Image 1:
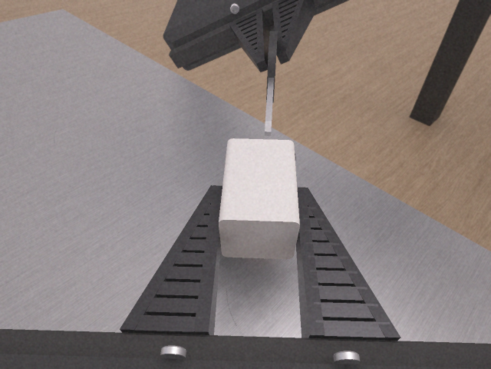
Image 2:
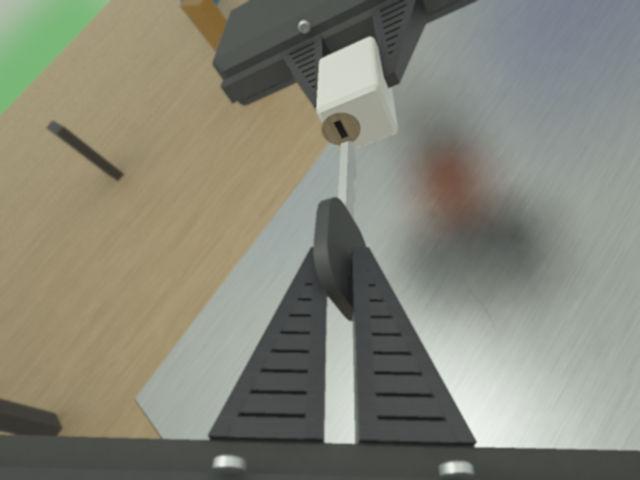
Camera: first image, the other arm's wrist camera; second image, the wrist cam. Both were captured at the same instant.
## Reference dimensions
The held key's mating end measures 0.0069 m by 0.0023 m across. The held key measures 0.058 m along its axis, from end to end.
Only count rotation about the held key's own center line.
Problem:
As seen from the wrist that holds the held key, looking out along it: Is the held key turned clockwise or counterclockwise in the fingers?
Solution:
Counterclockwise
